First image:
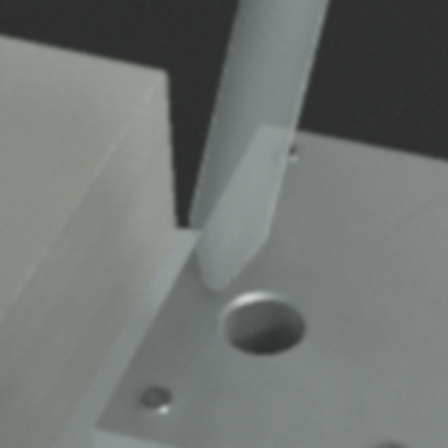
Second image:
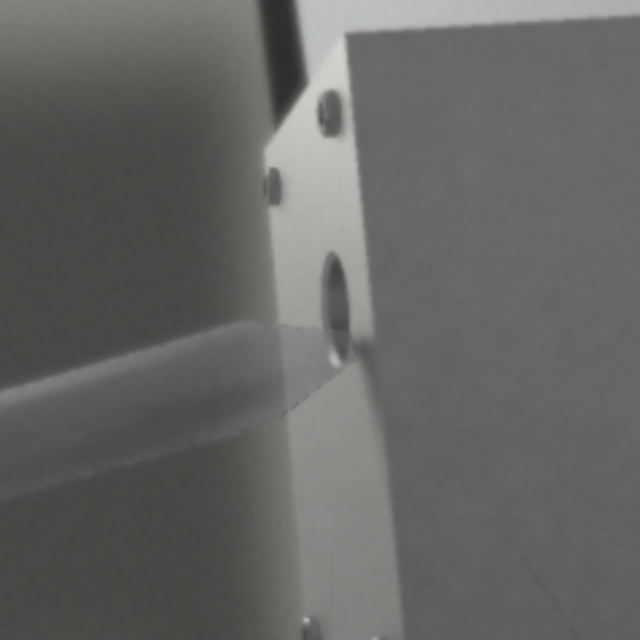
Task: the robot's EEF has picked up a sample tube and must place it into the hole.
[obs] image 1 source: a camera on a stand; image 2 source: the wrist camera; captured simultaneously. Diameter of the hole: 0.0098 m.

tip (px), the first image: (214, 285)
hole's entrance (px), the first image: (263, 323)
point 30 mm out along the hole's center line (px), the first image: (259, 119)
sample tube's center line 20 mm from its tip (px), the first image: (249, 141)
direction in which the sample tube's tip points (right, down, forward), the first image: [-0.25, 0.79, 0.56]
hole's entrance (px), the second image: (334, 310)
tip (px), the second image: (354, 344)
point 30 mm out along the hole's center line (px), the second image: (7, 327)
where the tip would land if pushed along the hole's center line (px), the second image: (359, 344)
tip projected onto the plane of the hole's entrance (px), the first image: (214, 287)
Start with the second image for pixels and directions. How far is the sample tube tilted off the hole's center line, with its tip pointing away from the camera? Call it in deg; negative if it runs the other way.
-8
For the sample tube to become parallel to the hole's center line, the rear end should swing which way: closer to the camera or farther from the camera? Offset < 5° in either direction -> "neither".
closer
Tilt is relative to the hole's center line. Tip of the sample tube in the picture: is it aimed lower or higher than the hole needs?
higher
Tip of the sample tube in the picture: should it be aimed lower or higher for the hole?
lower
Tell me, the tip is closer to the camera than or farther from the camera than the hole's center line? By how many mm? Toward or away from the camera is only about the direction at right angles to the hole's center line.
8 mm closer
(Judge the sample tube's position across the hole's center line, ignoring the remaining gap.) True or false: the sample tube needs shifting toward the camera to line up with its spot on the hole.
False
